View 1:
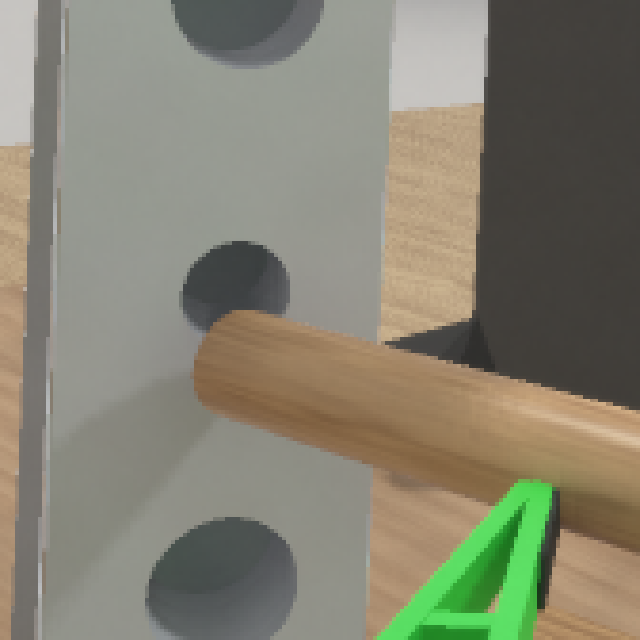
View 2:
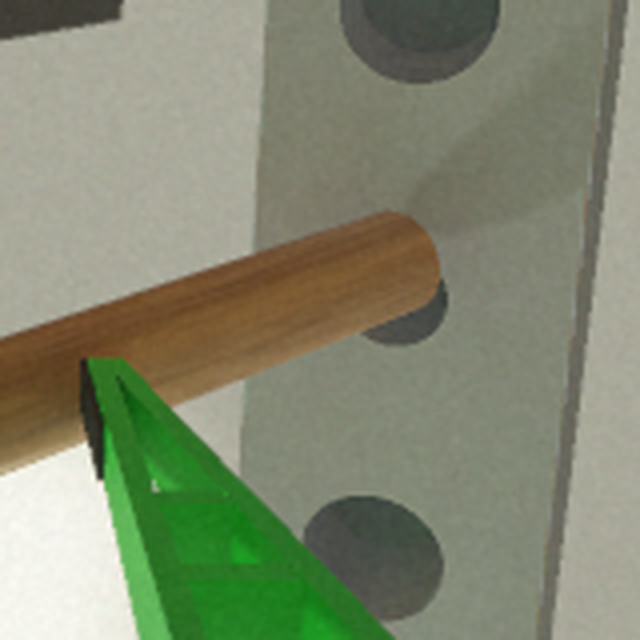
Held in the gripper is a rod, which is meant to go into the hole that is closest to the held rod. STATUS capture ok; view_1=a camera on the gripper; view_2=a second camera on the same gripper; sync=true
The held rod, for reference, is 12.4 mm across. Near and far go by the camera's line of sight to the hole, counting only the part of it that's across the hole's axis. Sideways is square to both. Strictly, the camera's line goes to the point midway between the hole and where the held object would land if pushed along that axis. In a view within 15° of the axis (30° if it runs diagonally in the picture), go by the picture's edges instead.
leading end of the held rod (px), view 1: (237, 362)
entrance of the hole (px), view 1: (236, 294)
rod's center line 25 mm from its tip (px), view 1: (380, 405)
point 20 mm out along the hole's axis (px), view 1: (256, 340)
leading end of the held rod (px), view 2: (395, 261)
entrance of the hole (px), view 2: (393, 297)
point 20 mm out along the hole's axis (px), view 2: (376, 356)
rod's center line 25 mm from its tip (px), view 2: (255, 312)
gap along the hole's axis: 6 mm
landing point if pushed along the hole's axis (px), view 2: (399, 247)
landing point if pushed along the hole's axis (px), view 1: (231, 349)
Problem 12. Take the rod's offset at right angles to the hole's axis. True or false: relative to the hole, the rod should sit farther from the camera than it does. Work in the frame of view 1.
False
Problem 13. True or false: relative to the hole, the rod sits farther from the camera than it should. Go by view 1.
True
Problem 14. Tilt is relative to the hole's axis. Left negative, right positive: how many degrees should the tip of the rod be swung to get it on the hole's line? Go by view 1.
29°
